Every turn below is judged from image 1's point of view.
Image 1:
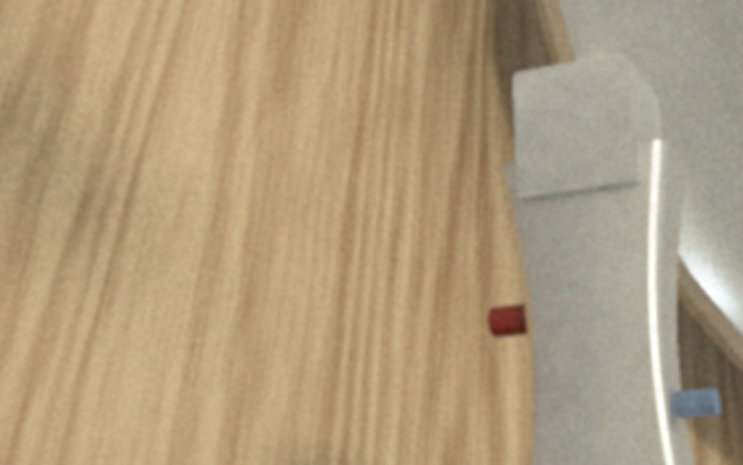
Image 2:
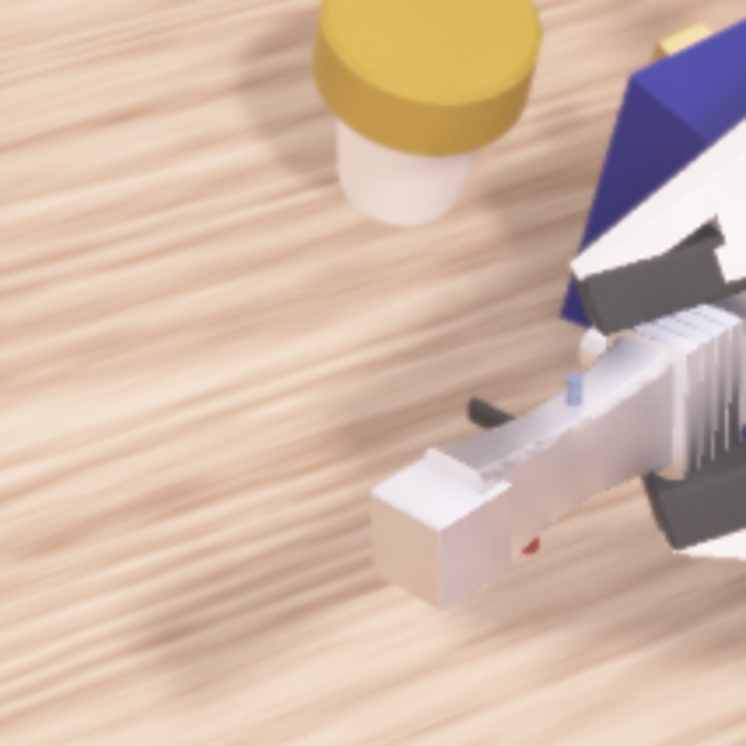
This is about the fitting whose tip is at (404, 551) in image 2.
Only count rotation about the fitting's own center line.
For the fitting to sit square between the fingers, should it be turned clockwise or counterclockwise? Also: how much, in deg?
Clockwise, 24.5°
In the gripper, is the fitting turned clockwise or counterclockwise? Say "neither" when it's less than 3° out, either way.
Counterclockwise
